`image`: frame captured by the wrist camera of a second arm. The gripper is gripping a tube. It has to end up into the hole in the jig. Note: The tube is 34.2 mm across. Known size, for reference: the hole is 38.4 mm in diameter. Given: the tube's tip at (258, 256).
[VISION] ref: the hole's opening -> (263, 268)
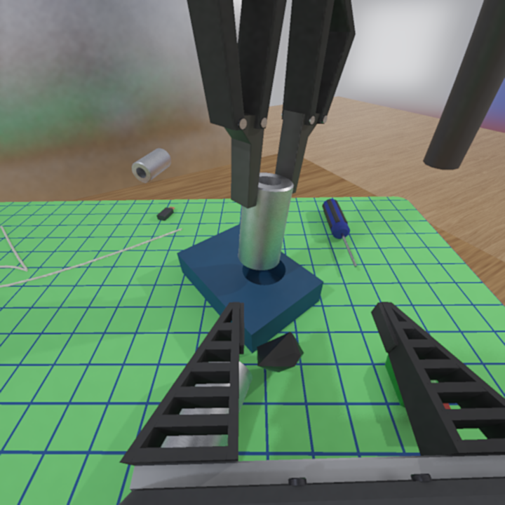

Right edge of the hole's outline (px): (285, 269)
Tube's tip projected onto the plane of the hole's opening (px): (258, 272)
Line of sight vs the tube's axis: 54°
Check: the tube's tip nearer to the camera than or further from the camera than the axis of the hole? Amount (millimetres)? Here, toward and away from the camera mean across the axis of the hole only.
Nearer, 4 mm
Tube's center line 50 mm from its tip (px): (266, 200)
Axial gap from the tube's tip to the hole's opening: 18 mm
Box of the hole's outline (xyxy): [242, 254, 285, 285]
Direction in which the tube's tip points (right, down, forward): [-0.09, 0.82, 0.57]
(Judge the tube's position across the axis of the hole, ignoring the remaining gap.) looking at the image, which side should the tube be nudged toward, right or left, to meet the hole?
right
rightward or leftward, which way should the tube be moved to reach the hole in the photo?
rightward
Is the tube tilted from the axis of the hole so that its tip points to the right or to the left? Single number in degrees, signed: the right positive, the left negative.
-6
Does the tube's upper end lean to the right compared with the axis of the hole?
Yes
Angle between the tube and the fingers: 0°
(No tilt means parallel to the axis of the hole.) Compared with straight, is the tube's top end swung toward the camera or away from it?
The top end is swung away from the camera.
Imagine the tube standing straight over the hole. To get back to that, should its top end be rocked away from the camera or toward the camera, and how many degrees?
Toward the camera, 6 degrees.
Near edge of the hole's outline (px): (264, 285)
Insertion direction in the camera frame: [0.02, 0.76, 0.65]
